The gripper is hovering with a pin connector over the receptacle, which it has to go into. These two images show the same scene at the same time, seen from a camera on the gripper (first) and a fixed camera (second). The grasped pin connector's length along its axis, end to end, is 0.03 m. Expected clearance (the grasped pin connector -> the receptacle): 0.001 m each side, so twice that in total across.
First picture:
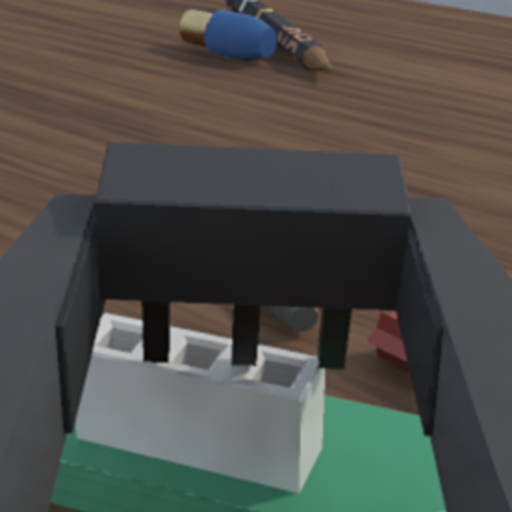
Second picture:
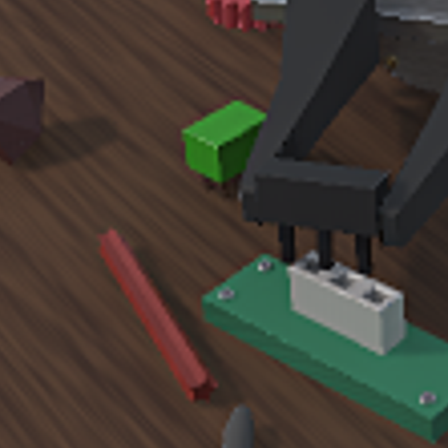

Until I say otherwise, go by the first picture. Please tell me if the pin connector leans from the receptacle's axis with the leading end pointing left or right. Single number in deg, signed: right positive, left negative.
-2
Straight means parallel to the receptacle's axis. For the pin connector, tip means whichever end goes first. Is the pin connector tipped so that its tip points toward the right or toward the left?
Its tip points toward the left.
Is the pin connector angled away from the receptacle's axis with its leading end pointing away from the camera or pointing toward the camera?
Away
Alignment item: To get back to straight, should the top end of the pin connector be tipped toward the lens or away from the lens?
The top end should be tipped 10° away from the lens.
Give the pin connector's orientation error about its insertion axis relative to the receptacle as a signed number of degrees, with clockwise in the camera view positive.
-21°
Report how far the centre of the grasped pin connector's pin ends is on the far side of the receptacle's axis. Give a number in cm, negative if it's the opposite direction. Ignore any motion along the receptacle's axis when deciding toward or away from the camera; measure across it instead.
-0.30
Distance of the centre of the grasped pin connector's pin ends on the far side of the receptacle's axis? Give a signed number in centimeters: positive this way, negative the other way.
-0.30
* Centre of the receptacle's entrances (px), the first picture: (196, 352)
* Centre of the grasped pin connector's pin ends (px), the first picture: (244, 356)
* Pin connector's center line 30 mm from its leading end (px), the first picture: (254, 175)
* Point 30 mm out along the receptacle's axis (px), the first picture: (191, 154)
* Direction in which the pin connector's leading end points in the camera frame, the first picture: [-0.05, 0.80, 0.59]
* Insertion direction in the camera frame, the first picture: [-0.01, 0.90, 0.44]
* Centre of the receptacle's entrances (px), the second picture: (344, 279)
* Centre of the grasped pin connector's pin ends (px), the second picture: (326, 267)
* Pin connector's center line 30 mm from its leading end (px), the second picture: (321, 172)
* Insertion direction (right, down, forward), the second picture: [0.11, 0.92, 0.39]
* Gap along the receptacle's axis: 0.11 cm
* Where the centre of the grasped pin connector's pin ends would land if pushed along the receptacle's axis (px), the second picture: (326, 270)
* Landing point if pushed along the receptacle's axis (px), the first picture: (244, 363)
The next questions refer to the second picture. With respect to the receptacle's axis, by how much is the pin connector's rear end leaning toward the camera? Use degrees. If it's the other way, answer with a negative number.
-11
